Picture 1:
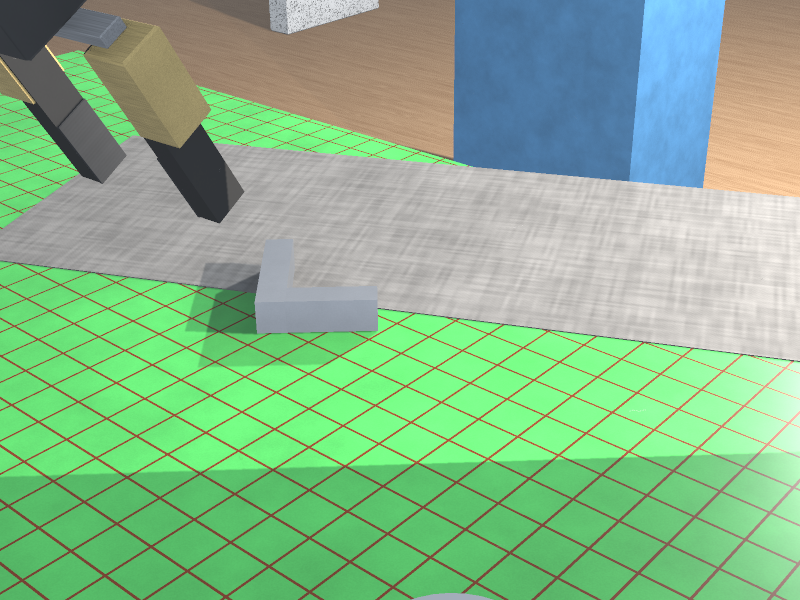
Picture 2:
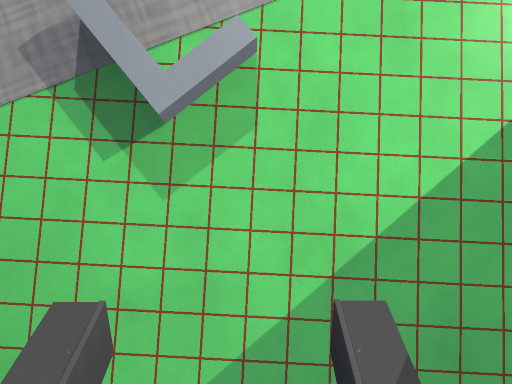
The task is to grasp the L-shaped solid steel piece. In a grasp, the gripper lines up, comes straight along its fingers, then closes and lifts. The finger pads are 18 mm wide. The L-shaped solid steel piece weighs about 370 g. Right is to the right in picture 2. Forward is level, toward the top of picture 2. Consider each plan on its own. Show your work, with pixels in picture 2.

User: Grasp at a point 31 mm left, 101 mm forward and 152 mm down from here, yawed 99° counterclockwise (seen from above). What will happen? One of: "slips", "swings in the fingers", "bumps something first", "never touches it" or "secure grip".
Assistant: Open fingertips: (185, 72) and (198, 166)
Their height above the table: -19 mm
Way in: a finger hits the L-shaped solid steel piece at (232, 35).
Answer: bumps something first

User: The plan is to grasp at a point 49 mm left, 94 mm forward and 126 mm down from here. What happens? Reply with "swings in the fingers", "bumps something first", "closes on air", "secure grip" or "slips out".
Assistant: Open fingertips: (99, 118) and (207, 118)
Their height above the table: 7 mm
Way in: clear.
The fingers overlap it by 11 mm from their tips.
They meet a corner or a slope.
That's too steep for friction to hold.
Answer: slips out
